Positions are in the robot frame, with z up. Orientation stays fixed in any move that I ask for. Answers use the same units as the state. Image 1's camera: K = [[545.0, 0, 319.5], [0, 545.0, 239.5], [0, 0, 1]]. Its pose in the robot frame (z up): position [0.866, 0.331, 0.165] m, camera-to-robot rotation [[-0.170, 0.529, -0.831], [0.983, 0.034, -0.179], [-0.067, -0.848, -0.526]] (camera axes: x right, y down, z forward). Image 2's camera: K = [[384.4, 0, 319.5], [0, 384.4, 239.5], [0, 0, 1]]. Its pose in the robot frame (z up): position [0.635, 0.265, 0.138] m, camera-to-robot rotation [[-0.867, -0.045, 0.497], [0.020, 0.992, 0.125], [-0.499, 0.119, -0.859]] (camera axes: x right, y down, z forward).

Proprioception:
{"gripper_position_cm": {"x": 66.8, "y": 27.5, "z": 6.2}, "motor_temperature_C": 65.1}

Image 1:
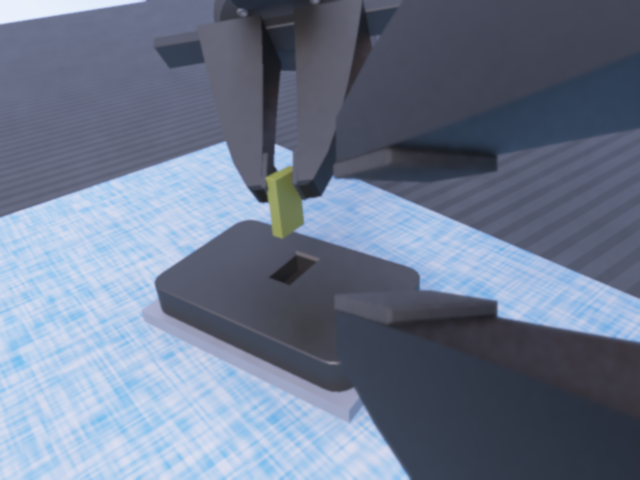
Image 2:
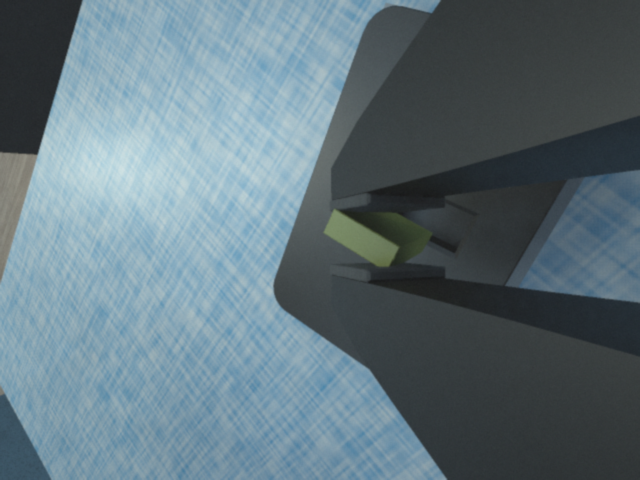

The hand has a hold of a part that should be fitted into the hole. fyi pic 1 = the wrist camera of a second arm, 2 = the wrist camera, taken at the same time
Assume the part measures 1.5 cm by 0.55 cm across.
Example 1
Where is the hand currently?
{"x": 66.8, "y": 27.5, "z": 6.2}
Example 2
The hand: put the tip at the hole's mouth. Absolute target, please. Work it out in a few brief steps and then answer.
Now at {"x": 66.8, "y": 27.5, "z": 6.2}
Move by {"x": -0.2, "y": -0.1, "z": -2.1}
x: 66.8 - 0.2 = 66.6
y: 27.5 - 0.1 = 27.4
z: 6.2 - 2.1 = 4.1
=> {"x": 66.6, "y": 27.4, "z": 4.1}
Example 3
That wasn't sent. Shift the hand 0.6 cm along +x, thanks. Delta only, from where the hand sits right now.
{"x": 0.6, "y": 0.0, "z": 0.0}
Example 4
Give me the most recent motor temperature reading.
65.1 C
